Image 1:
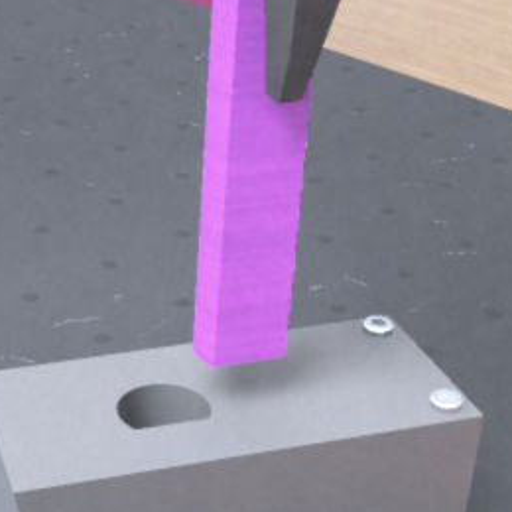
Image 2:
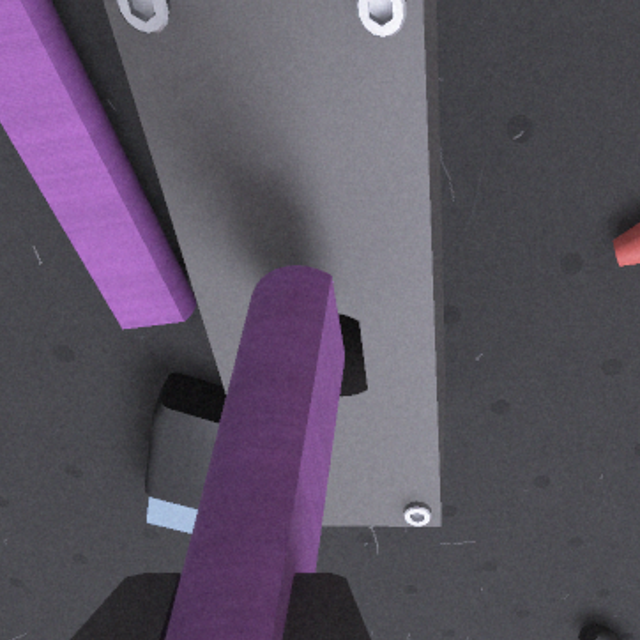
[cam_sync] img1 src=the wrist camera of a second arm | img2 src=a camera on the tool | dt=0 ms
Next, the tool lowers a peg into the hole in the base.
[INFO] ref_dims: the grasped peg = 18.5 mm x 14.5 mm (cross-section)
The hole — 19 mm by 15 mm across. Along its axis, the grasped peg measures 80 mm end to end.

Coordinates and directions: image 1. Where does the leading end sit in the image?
(239, 348)

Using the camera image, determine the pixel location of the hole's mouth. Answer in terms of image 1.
(163, 409)

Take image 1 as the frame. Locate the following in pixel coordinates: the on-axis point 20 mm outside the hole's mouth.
(167, 322)

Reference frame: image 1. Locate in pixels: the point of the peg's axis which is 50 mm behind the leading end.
(257, 112)

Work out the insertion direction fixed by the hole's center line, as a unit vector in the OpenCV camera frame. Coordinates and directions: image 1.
[-0.01, 0.85, 0.53]

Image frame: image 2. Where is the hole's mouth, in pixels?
(334, 356)

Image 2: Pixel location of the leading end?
(307, 317)

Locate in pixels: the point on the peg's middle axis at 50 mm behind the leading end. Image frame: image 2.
(263, 551)

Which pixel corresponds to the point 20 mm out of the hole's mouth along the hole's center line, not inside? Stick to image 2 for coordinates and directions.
(324, 429)

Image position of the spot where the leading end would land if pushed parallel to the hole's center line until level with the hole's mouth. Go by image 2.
(314, 278)

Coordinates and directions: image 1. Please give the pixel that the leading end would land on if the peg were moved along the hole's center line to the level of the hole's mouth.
(235, 394)

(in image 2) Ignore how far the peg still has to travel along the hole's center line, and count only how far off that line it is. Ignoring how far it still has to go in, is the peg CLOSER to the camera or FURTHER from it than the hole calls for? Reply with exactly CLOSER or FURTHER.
CLOSER

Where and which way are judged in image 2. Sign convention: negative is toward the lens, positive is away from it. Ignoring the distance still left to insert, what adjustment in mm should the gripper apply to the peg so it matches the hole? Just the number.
14.9

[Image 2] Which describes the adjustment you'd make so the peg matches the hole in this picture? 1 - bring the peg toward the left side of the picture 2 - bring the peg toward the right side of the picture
2
